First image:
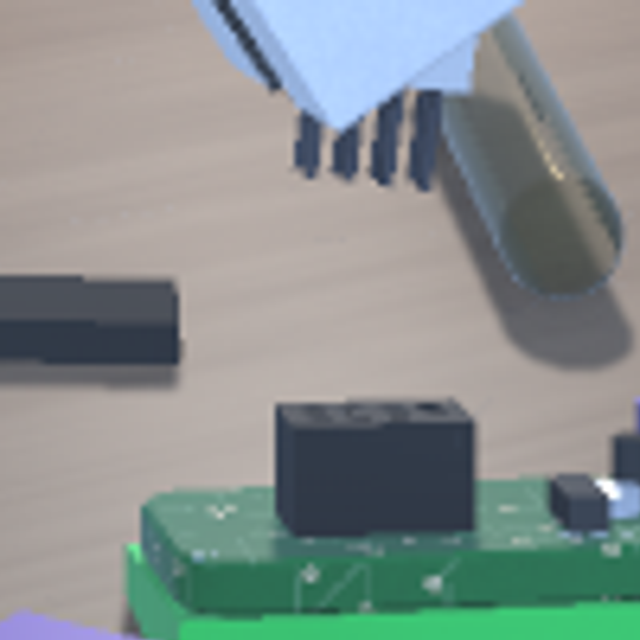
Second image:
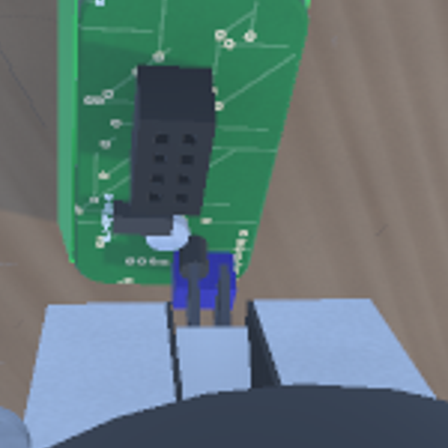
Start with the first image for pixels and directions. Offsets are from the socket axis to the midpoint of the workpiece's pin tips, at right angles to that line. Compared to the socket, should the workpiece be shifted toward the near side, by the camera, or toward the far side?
Toward the near side, 3.3 mm.

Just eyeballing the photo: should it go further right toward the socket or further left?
It should go further right.

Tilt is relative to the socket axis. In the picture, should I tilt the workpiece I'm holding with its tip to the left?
No

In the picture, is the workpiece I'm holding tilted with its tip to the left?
Yes

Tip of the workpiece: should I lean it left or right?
Right.
